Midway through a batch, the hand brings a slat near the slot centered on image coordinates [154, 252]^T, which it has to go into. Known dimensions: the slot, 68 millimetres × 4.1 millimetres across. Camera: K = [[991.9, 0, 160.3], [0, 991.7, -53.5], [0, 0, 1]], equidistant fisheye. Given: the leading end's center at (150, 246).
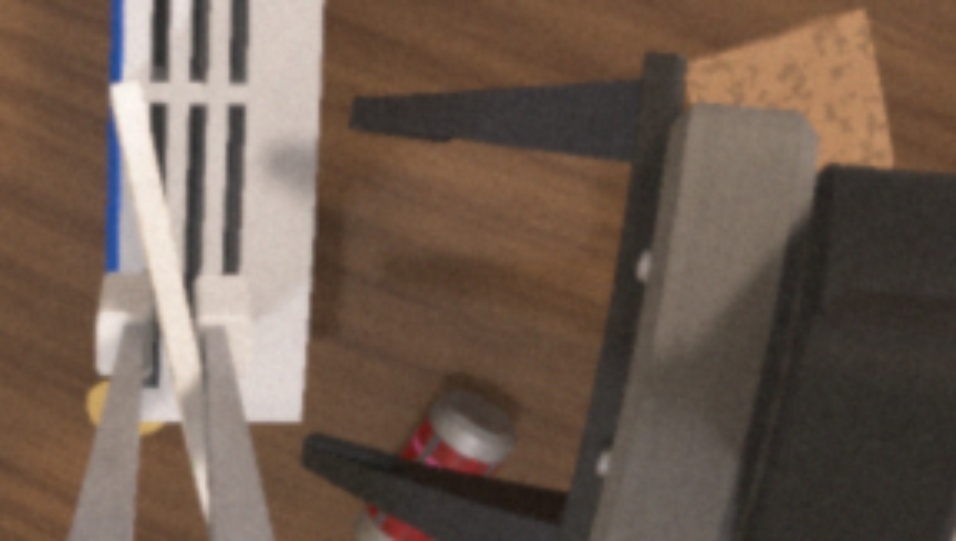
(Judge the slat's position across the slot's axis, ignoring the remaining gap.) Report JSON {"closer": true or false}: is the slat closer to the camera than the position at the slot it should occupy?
{"closer": true}
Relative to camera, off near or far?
Near
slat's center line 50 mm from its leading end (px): (163, 285)
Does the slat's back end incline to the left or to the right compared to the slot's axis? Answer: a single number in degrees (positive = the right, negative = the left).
2
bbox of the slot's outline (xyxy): [142, 103, 168, 389]
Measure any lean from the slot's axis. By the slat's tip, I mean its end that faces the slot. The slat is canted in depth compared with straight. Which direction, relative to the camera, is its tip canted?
Away from the camera
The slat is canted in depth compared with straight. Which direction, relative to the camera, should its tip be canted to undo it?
Toward the camera
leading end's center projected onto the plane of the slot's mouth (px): (150, 238)
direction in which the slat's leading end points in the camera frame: [-0.05, 0.17, 0.98]
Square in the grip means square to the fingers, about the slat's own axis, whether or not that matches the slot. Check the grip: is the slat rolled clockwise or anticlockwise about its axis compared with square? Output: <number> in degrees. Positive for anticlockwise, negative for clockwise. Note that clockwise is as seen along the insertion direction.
14
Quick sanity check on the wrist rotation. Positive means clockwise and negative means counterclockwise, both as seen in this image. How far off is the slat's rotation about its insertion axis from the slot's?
-13°
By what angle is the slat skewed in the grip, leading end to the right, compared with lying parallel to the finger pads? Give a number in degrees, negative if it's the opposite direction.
-4
